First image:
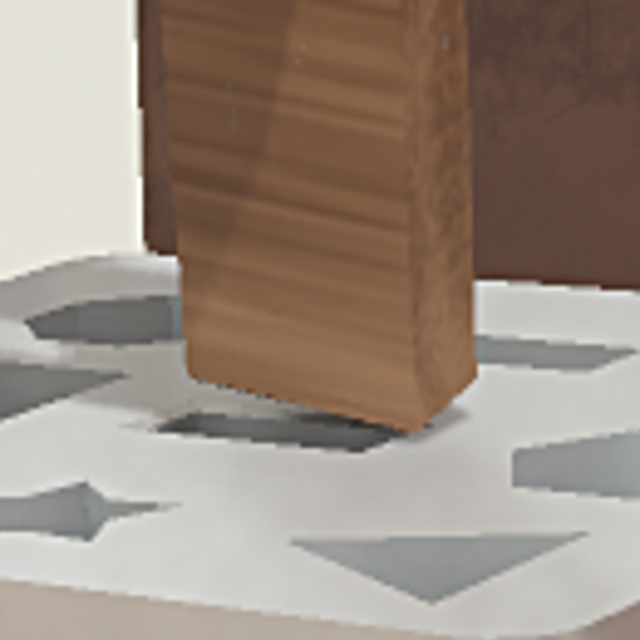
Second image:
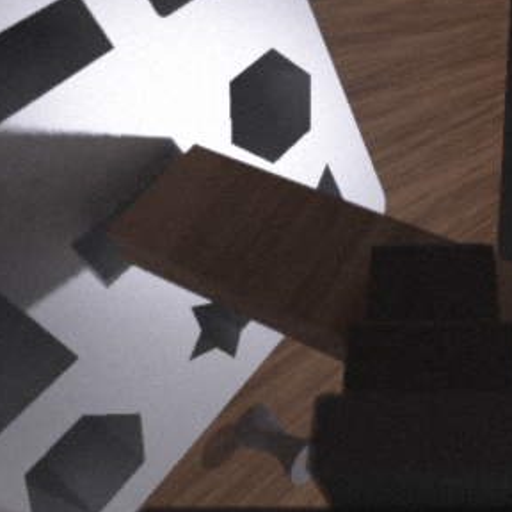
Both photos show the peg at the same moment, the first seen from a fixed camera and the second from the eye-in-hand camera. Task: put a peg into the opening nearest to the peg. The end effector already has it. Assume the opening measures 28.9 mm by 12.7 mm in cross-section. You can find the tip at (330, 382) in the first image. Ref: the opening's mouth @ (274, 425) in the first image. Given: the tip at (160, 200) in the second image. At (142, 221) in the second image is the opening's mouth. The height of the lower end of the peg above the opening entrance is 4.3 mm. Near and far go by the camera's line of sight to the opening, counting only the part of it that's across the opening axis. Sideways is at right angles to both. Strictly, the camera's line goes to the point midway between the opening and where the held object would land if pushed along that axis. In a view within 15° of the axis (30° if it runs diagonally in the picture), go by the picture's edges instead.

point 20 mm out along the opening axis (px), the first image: (269, 239)
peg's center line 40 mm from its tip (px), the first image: (313, 34)
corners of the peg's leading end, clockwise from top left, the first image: (194, 379), (250, 333), (469, 386), (414, 434)
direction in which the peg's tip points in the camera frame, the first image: [0.11, 0.78, 0.61]
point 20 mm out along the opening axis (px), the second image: (192, 245)
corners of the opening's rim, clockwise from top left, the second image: (72, 247), (174, 162), (200, 199), (107, 283)
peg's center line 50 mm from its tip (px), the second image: (347, 279)
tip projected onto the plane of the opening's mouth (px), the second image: (150, 196)
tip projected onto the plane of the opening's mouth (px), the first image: (331, 422)
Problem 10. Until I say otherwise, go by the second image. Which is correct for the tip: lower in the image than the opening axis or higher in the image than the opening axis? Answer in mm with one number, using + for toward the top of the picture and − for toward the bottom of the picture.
6.0
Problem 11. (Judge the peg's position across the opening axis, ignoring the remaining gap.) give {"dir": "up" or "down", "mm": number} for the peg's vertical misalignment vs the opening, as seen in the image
{"dir": "up", "mm": 6.0}
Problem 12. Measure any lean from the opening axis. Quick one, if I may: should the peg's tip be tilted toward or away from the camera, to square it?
Away
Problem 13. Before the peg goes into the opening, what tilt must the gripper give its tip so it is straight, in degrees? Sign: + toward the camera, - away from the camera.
-17°
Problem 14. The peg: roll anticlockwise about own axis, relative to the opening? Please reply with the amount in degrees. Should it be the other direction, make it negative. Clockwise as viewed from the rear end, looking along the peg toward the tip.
0
